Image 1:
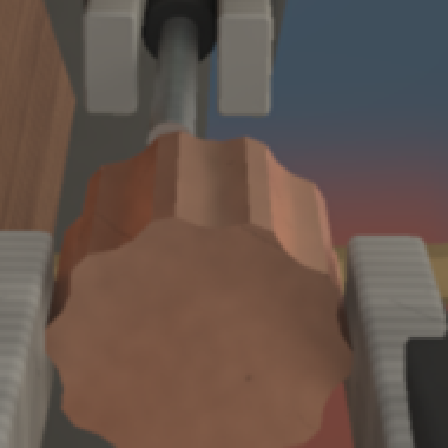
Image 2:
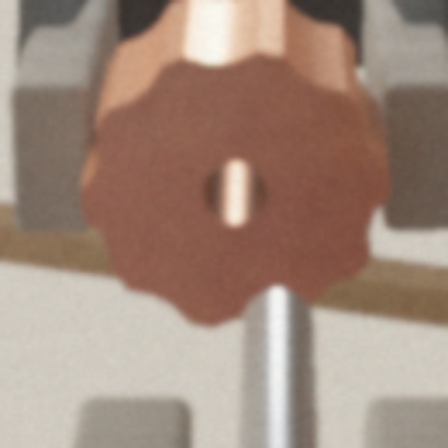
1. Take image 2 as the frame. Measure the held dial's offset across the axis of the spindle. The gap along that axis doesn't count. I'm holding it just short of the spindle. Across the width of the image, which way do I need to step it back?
To the right.
